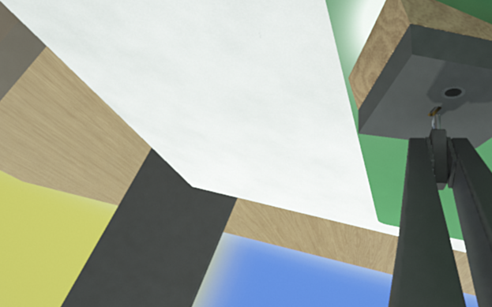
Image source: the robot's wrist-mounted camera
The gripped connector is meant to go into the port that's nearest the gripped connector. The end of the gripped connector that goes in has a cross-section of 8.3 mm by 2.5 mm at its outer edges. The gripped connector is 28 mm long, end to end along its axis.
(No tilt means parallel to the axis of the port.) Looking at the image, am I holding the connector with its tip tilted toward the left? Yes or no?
No
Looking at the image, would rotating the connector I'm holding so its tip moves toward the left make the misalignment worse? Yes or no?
No
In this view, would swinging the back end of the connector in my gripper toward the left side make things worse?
Yes
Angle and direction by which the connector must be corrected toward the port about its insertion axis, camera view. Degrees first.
17° clockwise
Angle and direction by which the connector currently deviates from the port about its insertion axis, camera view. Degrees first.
17° counterclockwise
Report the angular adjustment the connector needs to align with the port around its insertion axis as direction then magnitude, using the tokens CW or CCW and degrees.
CW 17
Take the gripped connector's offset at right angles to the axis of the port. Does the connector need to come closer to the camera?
Yes.
